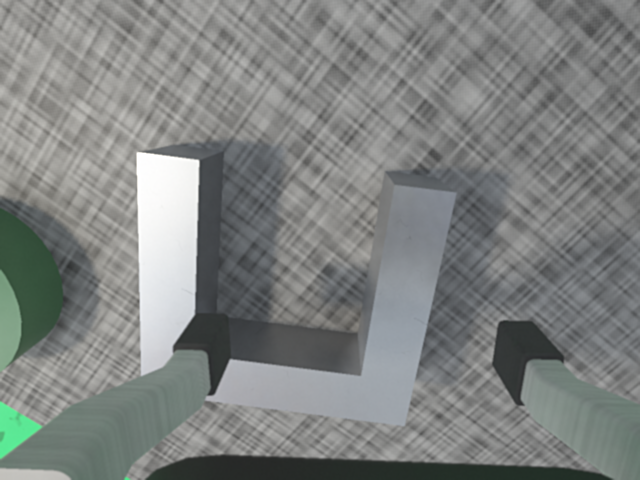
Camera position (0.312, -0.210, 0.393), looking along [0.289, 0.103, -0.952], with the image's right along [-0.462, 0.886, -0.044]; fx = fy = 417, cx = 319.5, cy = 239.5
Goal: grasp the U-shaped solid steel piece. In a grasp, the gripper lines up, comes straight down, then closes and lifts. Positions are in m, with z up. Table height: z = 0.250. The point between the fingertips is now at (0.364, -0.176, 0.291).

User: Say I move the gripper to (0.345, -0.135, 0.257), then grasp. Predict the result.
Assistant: A finger hits the U-shaped solid steel piece on the way in.

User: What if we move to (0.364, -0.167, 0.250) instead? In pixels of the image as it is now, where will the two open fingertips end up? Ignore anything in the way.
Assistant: (277, 291) and (474, 295)

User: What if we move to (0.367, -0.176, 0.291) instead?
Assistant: (225, 345) and (487, 352)
